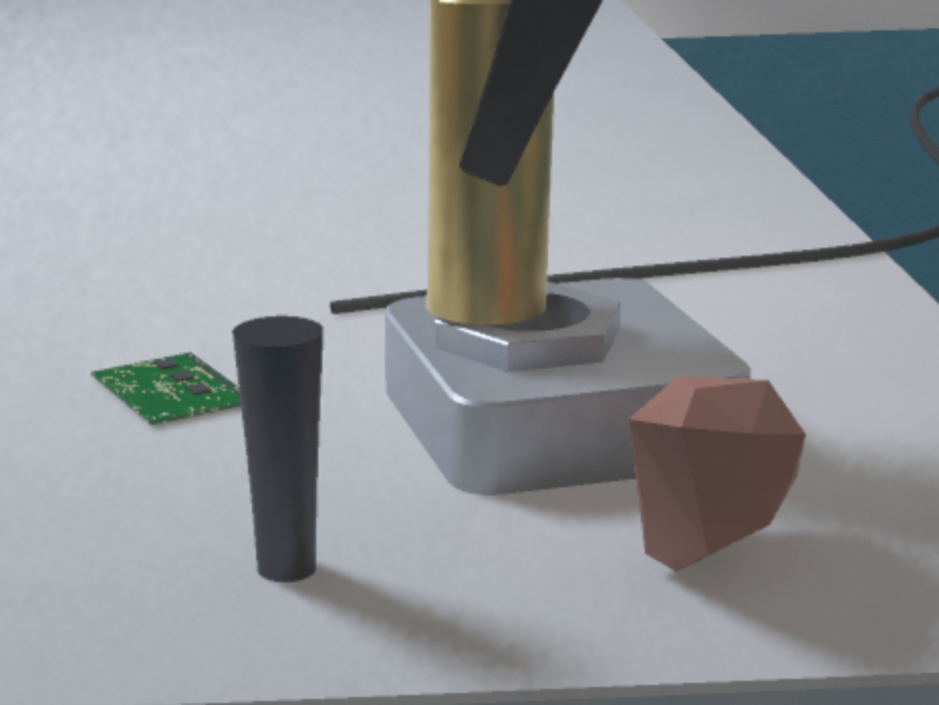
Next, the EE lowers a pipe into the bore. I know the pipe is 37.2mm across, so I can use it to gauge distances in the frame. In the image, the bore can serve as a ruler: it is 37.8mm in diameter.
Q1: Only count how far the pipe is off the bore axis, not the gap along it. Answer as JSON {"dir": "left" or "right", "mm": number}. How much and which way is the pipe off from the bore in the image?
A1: {"dir": "left", "mm": 13.4}
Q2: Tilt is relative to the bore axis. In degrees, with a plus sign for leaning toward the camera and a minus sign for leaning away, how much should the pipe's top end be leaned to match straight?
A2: +2°
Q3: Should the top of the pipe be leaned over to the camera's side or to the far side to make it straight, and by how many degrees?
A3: To the camera's side, 2 degrees.
